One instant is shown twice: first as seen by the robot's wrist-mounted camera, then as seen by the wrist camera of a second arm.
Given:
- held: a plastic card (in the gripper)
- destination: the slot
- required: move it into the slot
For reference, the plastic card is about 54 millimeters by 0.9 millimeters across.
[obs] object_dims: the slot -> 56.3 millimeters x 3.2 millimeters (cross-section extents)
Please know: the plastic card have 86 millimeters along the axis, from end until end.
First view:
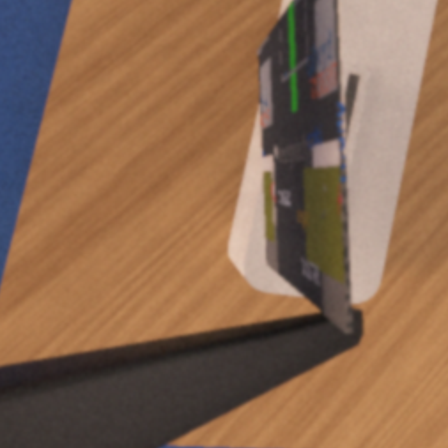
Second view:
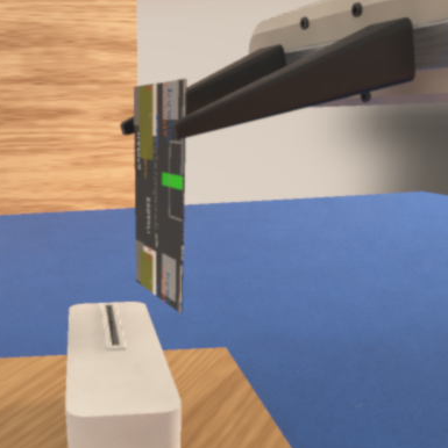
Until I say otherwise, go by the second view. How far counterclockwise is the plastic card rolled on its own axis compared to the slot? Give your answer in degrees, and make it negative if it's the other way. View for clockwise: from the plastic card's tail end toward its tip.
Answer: 14
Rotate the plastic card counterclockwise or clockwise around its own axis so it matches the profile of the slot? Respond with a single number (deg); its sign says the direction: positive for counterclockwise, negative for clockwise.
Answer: -14
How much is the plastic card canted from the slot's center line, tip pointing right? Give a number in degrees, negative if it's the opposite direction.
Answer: 0
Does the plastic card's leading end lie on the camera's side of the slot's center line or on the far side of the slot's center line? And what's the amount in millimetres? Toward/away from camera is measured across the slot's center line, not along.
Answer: far side, 3 mm
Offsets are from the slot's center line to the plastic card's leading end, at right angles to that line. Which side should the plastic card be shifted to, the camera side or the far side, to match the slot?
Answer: The camera side, 3 mm.
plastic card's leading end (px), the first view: [263, 157]
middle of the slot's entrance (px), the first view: [335, 171]
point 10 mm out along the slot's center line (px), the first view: [343, 170]
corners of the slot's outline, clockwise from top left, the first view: [349, 72], [360, 75], [319, 271], [308, 270]
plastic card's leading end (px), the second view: [157, 296]
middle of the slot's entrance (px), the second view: [112, 322]
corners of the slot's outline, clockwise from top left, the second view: [105, 304], [112, 303], [119, 344], [112, 345]
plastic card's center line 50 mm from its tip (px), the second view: [157, 179]
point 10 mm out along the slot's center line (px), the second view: [111, 301]
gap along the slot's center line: 11 mm
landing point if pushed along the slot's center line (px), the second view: [157, 319]
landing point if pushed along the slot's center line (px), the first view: [258, 158]
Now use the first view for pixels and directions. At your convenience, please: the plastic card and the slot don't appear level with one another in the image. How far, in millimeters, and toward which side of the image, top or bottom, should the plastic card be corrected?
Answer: Toward the bottom, 3 mm
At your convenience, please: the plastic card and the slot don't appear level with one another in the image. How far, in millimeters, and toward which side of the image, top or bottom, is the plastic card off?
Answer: Toward the top, 3 mm
